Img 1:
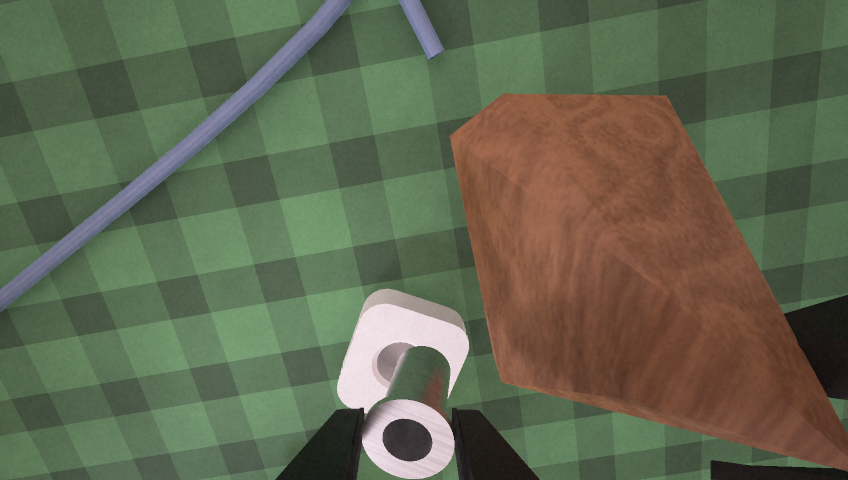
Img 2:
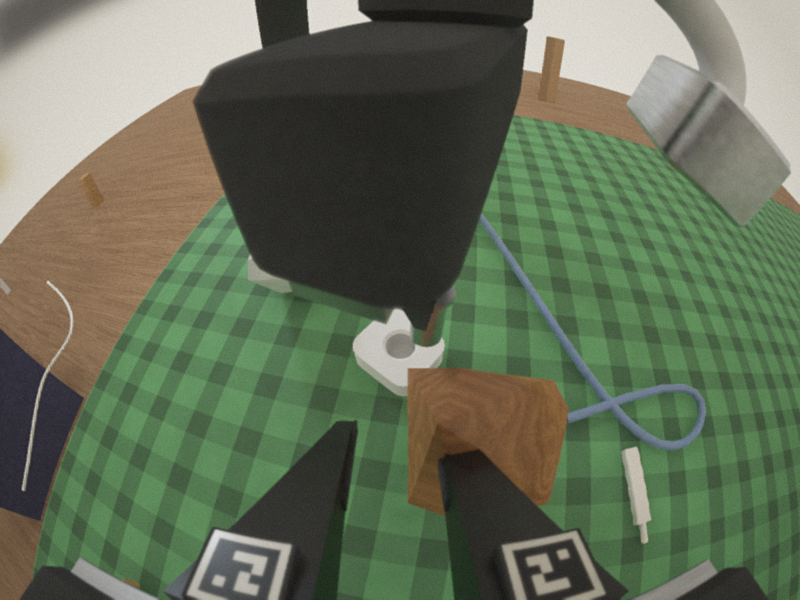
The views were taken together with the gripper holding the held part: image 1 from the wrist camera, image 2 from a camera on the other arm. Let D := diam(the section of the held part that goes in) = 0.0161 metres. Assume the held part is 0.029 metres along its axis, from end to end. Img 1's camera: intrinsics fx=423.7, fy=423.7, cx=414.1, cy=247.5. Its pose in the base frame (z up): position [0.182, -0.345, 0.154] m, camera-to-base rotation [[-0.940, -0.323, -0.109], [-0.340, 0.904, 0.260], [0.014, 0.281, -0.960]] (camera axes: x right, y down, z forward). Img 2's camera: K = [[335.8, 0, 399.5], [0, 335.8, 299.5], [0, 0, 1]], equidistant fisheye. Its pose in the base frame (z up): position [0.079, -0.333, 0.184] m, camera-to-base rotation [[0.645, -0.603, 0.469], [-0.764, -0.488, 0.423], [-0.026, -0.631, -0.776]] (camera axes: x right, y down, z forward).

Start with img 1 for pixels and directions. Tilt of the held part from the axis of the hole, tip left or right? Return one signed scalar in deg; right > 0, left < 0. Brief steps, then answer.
Tip at x=423, y=370
20 mm back along its center line: x=413, y=414
If it were straight, that would be at x=426, y=415
The difference has a component of 12.9 px left
At about 4.0 px/mm, that's 12.9 / 4.0 = 3.2 mm
Its tail end leans asin(3.2 / 20) = 9° that way, so its tip points right
Answer: +9
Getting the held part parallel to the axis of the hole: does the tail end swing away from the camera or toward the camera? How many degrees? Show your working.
Tip at x=423, y=370
20 mm back along its center line: x=413, y=414
If it were straight, that would be at x=426, y=415
The difference has a component of 0.4 px toward the camera
At about 3.4 px/mm, that's 0.4 / 3.4 = 0.1 mm
Its tail end leans asin(0.1 / 20) = 0° that way
Answer: 0°
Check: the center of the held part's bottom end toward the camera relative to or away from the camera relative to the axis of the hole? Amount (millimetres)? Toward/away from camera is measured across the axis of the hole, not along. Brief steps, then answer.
Img 1: tip at x=423, y=370, hole at x=400, y=366
Img 2: tip at x=425, y=334, hole at x=400, y=344
Let g be the gap along the axis, d the offset away from img 1's camera, and s the offset to the right in img 1
s ≈ 7.5 mm
In img 1 it looks 1.1 mm out along the axis: 0.53 g + 0.85 d - 0.04 s = 1.1
In img 2 it looks 12.7 mm across the axis (right is positive): -0.93 d - 0.38 s = 12.7
Solving: g = 29.5 mm, d = -16.7 mm
Answer: Toward, 16.7 mm
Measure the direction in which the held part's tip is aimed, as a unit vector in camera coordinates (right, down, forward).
[0.15, -0.27, 0.95]
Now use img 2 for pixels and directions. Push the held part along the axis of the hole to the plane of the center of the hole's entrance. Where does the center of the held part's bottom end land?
x=423, y=363
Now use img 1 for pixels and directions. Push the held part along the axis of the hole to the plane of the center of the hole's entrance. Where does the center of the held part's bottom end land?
x=420, y=324
